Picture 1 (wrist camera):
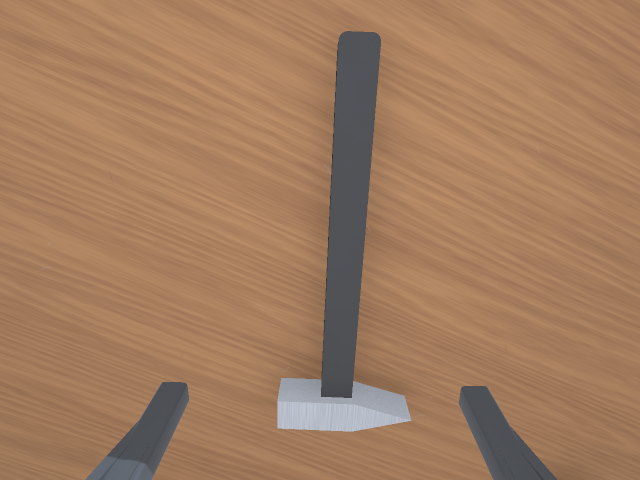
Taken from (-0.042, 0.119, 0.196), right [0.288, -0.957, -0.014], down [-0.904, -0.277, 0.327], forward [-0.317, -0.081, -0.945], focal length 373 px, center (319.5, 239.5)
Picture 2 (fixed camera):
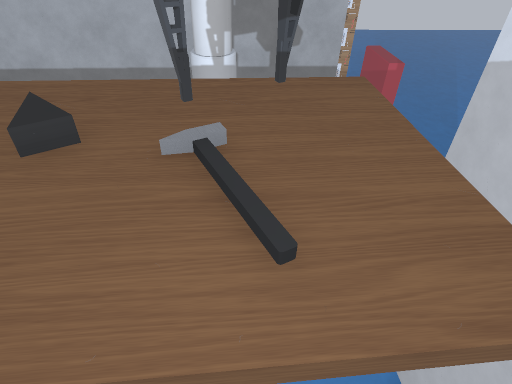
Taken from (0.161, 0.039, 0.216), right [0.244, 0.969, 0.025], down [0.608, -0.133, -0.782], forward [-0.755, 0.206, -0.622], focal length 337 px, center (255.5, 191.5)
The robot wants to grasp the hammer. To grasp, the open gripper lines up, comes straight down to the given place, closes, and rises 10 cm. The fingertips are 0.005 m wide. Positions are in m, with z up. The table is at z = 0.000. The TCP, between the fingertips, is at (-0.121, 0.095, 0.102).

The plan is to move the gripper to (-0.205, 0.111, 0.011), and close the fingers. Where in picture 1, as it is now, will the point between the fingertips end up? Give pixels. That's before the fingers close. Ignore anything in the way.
(258, 386)

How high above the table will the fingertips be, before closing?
0.011 m

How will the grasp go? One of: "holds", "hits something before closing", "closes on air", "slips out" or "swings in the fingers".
hits something before closing

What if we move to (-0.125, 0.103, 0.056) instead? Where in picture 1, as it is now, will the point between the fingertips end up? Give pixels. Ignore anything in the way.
(302, 317)

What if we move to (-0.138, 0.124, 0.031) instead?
(259, 302)
